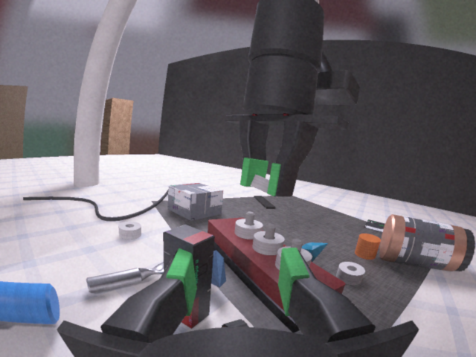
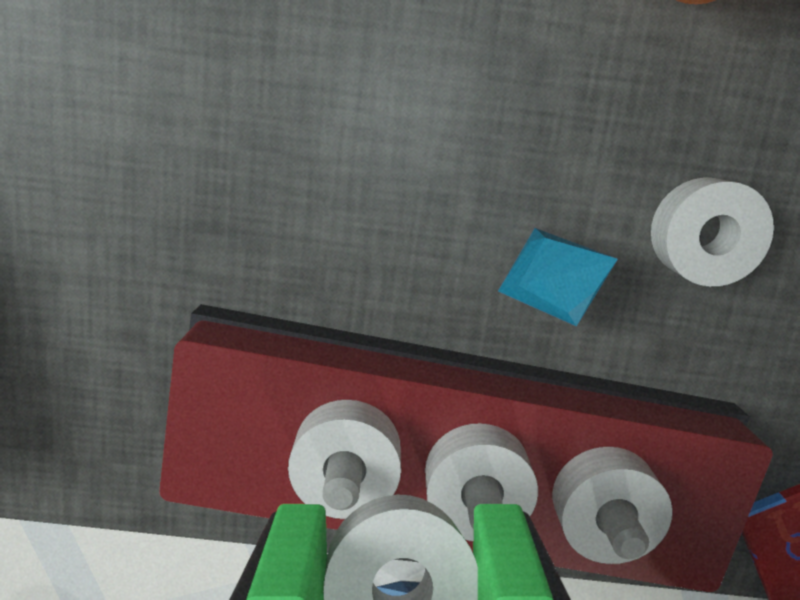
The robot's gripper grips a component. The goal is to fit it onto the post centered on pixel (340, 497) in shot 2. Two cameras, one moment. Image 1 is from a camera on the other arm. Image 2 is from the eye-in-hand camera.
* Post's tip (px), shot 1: (250, 212)
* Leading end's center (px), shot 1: (263, 191)
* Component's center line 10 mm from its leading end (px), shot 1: (268, 180)
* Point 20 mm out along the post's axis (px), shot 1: (253, 190)
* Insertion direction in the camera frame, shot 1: [-0.10, 0.98, 0.16]
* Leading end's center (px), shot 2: (397, 566)
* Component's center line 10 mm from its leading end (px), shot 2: (402, 588)
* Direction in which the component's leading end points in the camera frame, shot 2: [-0.09, 0.06, 0.99]
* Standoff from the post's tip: 21.7 mm
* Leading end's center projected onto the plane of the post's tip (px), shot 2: (397, 494)
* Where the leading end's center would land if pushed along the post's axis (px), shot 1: (260, 216)
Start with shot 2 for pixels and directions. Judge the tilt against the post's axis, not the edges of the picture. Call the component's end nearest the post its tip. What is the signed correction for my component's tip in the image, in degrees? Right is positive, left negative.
3°
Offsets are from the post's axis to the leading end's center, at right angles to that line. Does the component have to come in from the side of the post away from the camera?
No
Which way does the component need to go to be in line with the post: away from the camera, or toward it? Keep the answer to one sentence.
It needs to go away from the camera.
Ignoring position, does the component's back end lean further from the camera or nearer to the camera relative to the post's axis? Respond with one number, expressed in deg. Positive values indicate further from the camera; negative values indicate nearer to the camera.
-20
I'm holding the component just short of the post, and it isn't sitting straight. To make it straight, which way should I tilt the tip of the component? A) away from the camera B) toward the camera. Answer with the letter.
B
